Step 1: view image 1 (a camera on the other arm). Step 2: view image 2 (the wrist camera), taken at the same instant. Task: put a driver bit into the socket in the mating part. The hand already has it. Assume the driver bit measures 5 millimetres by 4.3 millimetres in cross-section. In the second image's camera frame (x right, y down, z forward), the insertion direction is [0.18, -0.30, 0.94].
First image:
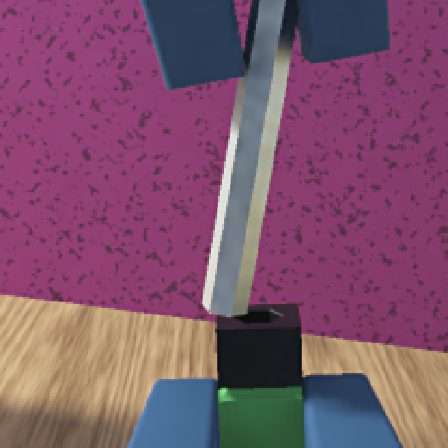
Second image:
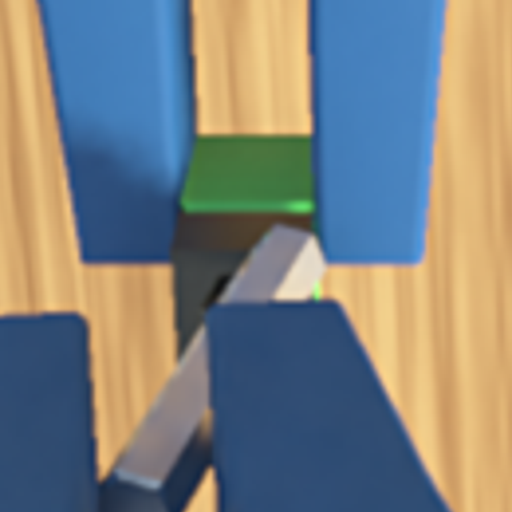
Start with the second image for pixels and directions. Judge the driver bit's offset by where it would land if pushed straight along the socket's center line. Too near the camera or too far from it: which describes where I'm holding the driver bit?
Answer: Too near the camera.
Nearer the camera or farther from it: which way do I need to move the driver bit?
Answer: Farther from it.
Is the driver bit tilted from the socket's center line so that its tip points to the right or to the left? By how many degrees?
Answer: Right, 11°
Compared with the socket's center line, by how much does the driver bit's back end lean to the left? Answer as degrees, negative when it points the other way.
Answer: 11
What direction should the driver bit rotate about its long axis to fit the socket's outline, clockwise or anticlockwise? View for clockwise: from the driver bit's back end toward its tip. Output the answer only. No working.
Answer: Anticlockwise
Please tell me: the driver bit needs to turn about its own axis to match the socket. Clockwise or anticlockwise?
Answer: Anticlockwise
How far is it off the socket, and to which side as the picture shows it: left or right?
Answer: 3 mm to the right
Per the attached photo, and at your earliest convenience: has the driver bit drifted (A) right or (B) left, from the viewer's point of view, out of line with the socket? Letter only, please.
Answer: A
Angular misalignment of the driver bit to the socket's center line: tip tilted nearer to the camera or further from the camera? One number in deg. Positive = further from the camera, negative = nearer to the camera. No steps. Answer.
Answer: -2
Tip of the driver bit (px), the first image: [224, 311]
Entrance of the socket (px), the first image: [257, 316]
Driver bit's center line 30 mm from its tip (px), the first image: [270, 34]
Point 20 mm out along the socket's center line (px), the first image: [251, 141]
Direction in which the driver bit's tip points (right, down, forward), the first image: [-0.15, 0.97, 0.21]
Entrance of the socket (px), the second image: [241, 307]
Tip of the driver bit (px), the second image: [290, 256]
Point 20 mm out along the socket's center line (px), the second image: [220, 449]
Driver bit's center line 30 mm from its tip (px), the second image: [156, 474]
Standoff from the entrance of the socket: 2 mm
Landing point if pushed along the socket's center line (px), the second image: [292, 243]
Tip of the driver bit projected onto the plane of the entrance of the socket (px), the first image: [224, 330]
